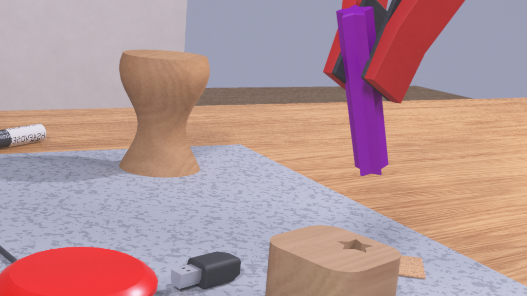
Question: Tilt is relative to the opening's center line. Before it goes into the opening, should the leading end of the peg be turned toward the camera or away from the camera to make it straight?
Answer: toward
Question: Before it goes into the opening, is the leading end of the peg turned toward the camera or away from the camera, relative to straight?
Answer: away
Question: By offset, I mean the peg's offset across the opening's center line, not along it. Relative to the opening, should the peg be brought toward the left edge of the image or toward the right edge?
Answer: It should be brought toward the left edge.
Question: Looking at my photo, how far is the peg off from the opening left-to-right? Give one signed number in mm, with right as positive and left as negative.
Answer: +3 mm
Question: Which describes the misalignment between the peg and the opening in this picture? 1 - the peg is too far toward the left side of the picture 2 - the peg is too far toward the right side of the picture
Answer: 2
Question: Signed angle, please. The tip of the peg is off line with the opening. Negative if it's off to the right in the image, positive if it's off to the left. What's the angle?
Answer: -11°
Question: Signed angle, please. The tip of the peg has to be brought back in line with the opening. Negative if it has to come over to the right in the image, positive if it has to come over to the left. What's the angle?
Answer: 11°
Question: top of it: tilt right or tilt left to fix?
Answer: right
